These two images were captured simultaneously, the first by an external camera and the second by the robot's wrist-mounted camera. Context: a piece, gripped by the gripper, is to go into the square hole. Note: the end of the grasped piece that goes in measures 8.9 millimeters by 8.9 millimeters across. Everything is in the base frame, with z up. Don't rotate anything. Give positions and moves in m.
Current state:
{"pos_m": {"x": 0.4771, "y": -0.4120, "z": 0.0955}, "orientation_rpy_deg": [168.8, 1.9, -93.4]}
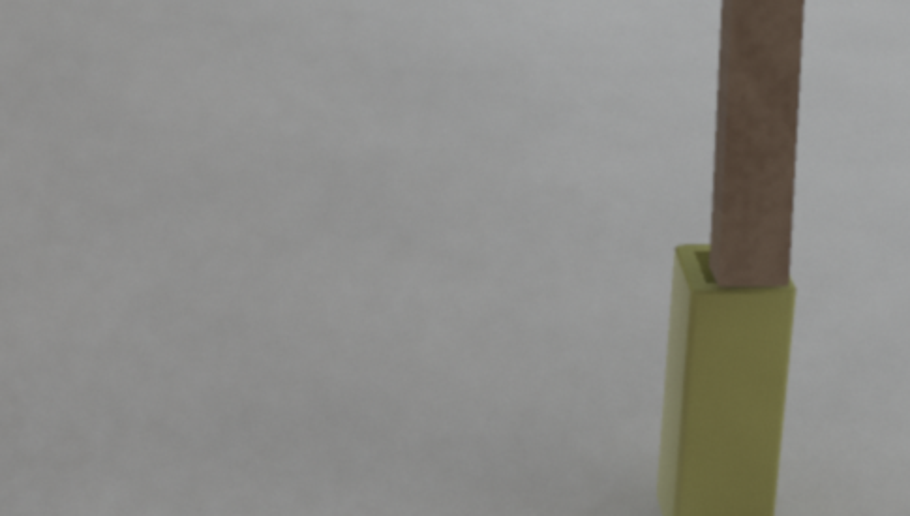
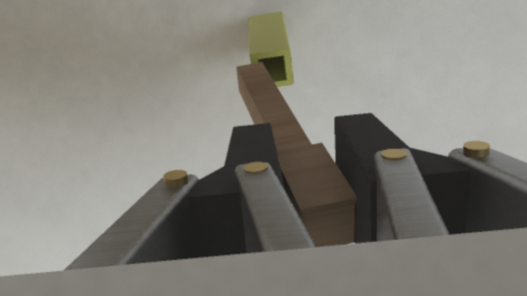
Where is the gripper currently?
{"x": 0.4771, "y": -0.4120, "z": 0.0955}
